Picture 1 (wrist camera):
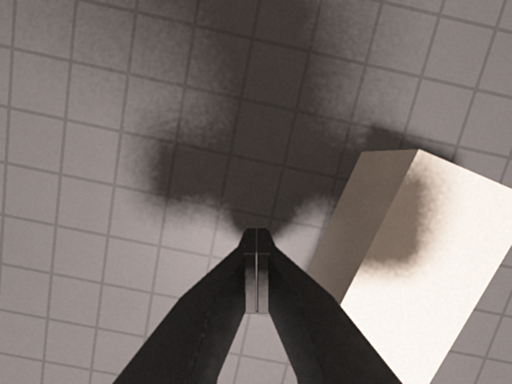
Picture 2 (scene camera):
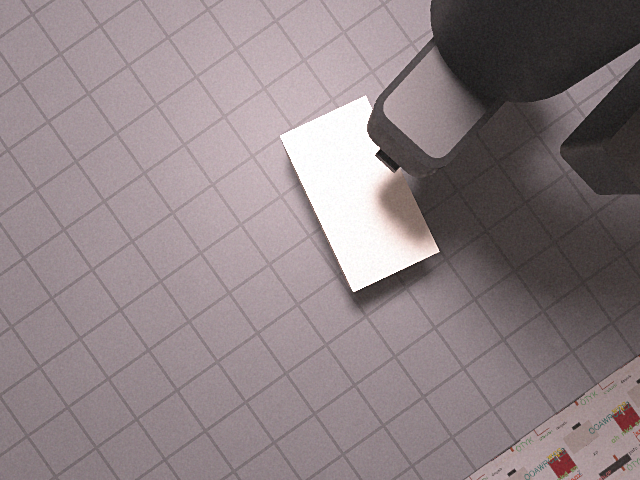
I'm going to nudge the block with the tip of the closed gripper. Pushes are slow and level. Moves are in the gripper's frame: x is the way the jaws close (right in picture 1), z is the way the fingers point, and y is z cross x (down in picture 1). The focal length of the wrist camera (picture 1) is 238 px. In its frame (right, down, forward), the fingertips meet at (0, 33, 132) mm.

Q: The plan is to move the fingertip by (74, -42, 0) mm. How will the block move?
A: It slides, and turns clockwise by about 25° (seen from above).

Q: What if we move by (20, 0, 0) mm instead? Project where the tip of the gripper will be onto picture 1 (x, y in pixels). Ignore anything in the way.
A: (292, 250)

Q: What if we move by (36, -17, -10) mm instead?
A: (328, 227)

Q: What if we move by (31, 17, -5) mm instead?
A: (313, 285)

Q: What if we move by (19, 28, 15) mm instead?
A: (287, 283)

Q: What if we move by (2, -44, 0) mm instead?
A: (259, 171)
